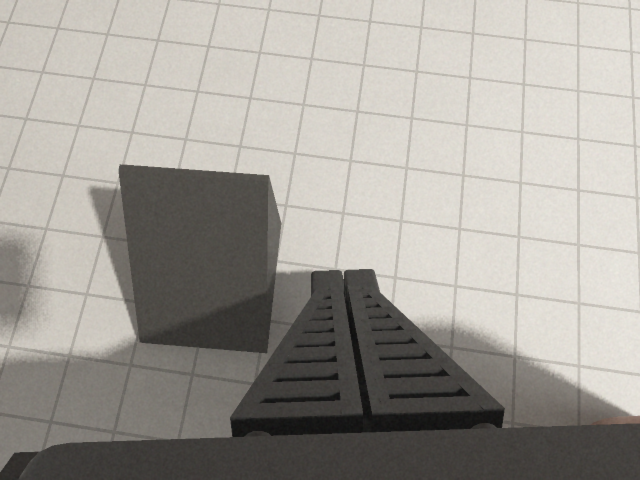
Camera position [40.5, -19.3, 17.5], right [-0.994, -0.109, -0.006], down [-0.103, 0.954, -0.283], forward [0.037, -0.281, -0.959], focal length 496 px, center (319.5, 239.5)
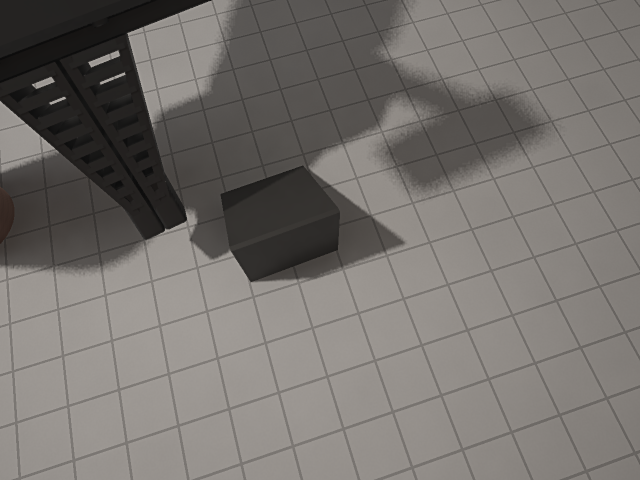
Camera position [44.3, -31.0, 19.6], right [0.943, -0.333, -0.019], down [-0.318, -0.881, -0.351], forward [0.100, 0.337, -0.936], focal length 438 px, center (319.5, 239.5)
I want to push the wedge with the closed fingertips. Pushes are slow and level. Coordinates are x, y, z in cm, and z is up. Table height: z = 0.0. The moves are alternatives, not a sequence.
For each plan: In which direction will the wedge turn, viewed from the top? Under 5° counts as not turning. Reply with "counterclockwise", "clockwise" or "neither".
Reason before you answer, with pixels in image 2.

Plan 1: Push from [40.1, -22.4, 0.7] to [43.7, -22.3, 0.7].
Center of mass: [279, 222]
Path: [178, 247] to [253, 221]
Looking along the push, its line passes 0.9 cm left of the center of mass.
Pushing on the left turns it clockwise.
Answer: clockwise

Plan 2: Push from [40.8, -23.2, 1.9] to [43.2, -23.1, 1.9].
Center of mass: [279, 222]
Path: [189, 249] to [244, 230]
The line of the push goes through the center of mass.
That leaves almost no lever to turn it.
Answer: neither

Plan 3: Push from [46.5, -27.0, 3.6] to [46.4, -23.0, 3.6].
Center of mass: [279, 222]
Path: [347, 274] to [310, 187]
Looking along the push, its line passes 1.6 cm right of the center of mass.
Pushing on the right turns it counterclockwise.
Answer: counterclockwise

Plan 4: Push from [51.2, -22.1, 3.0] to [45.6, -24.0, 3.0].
Center of mass: [279, 222]
Path: [408, 143] to [301, 220]
Looking along the push, its line passes 1.1 cm left of the center of mass.
Pushing on the left turns it clockwise.
Answer: clockwise
